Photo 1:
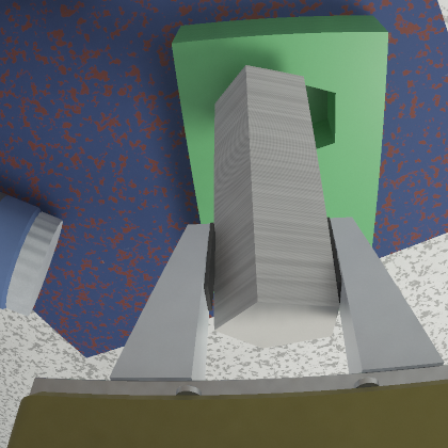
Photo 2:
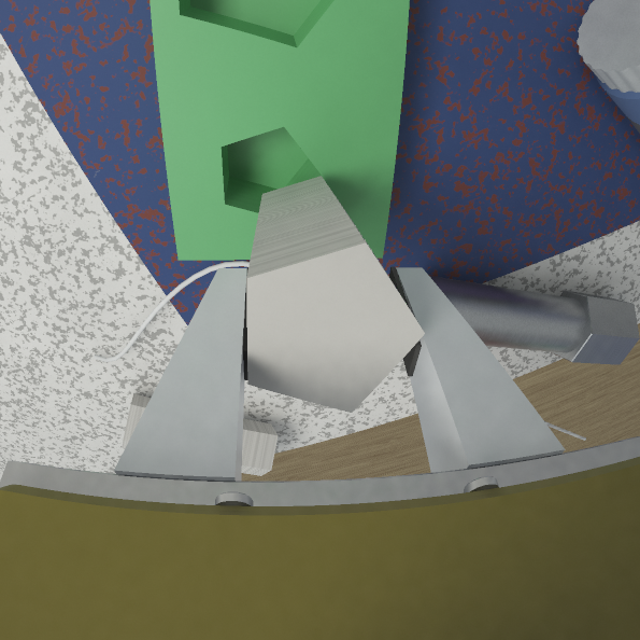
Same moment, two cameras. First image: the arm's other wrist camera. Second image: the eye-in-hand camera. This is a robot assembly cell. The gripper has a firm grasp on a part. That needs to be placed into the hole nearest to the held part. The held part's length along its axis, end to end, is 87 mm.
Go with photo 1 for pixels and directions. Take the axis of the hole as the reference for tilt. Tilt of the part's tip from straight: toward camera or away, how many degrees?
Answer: Toward, 19°
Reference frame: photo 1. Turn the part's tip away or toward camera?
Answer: away
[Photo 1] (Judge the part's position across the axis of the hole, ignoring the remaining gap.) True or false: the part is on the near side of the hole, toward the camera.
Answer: True
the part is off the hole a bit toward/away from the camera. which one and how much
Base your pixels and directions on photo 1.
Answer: toward, 14.6 mm
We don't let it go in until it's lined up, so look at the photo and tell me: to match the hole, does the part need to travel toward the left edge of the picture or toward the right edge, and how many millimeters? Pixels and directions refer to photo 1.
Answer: Toward the right edge, 11.7 mm
